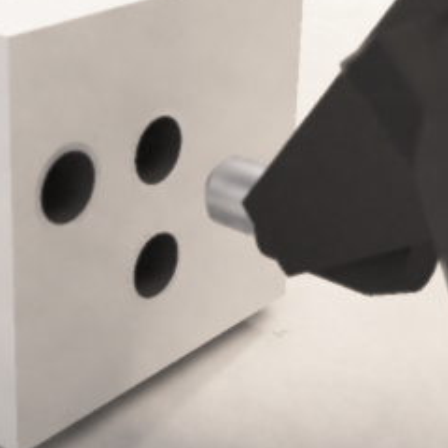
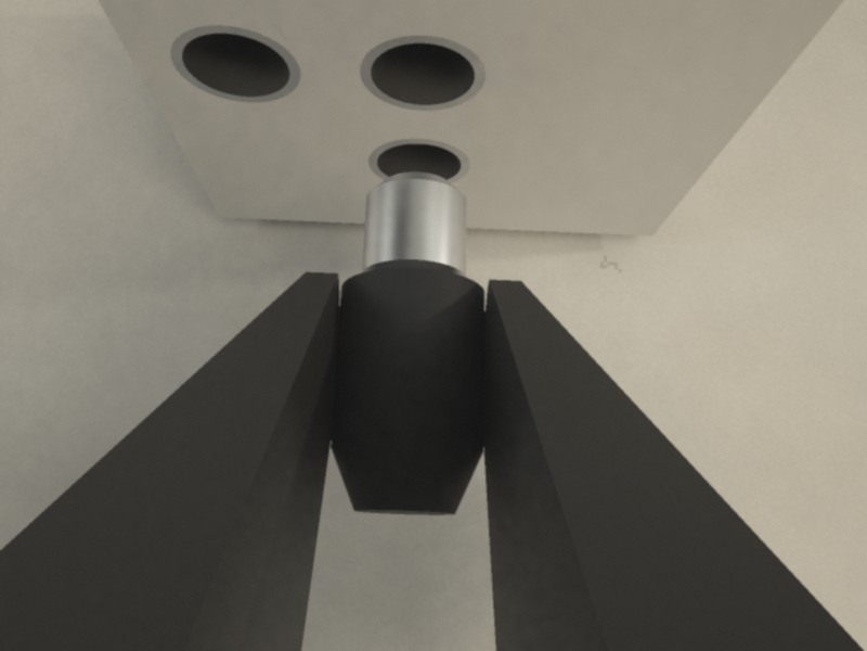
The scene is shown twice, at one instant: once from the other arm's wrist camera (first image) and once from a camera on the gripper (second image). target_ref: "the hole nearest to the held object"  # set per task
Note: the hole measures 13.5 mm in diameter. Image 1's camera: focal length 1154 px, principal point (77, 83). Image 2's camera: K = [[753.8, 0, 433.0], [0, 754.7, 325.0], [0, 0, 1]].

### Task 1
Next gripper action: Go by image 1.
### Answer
Move the held object 0.25 cm toward the top of the picture and 0.12 cm toward the viewer. Then slide it straight in.
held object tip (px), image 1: (219, 186)
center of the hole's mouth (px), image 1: (158, 150)
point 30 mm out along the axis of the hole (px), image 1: (292, 196)
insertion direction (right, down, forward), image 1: [-0.71, -0.22, 0.67]
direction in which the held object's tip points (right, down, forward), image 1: [-0.71, -0.22, 0.67]
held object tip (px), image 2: (417, 188)
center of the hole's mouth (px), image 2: (422, 75)
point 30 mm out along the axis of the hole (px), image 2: (414, 296)
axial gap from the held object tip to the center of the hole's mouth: 1.47 cm
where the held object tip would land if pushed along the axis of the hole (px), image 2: (421, 88)
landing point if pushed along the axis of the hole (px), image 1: (157, 164)
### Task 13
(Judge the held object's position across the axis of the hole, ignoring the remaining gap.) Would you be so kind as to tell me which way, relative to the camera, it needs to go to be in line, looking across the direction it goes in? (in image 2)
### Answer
Toward the camera
